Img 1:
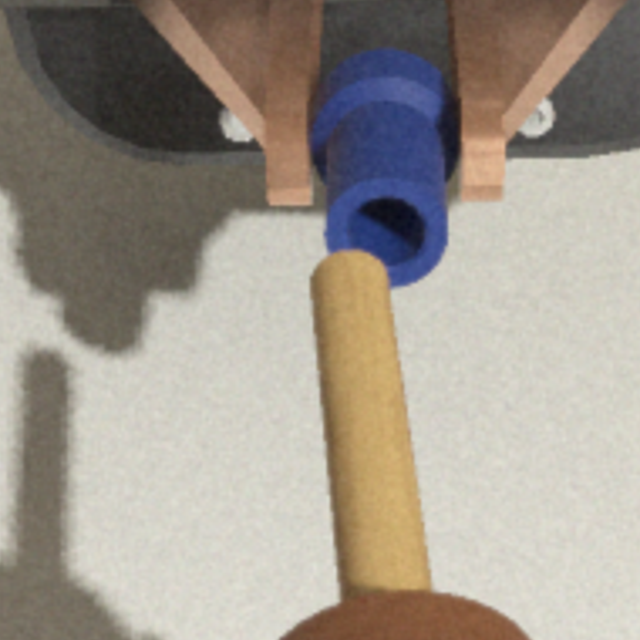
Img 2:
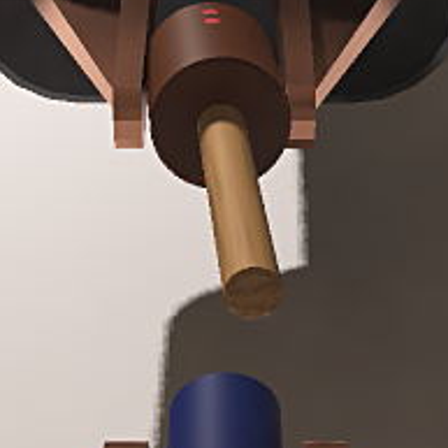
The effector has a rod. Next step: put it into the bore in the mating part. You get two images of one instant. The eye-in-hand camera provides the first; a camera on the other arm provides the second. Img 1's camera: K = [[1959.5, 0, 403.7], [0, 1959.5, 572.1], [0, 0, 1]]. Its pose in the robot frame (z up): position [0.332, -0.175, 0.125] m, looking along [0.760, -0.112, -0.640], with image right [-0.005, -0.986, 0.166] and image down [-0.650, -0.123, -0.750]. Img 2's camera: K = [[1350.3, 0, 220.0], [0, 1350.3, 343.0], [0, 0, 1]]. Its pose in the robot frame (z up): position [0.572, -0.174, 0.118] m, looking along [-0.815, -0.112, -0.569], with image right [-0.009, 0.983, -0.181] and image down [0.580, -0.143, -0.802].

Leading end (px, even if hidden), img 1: [348, 278]
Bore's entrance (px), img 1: [386, 234]
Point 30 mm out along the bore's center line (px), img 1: [388, 436]
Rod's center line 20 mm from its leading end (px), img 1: [368, 447]
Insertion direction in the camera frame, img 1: [-0.01, -0.61, 0.79]
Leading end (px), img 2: [254, 296]
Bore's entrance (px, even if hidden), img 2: [225, 415]
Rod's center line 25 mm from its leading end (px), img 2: [233, 187]
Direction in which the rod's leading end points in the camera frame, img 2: [0.08, 0.53, -0.85]
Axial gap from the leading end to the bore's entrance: 13.7 mm
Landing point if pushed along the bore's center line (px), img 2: [257, 385]
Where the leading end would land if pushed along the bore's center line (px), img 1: [350, 195]

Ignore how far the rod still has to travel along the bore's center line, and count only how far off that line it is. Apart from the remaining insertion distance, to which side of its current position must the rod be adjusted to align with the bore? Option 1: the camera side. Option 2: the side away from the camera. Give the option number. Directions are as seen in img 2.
2

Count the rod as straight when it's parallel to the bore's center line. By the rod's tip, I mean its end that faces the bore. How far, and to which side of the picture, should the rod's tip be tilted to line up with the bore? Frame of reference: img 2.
4° to the left

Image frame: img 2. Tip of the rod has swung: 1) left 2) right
2

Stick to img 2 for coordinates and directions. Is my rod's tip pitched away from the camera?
No.

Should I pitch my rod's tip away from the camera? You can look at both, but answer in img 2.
Yes.

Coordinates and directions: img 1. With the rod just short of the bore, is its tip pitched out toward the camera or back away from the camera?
Out toward the camera

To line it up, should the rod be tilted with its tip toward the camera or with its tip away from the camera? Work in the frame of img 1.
Tilt it 6° with its tip away from the camera.
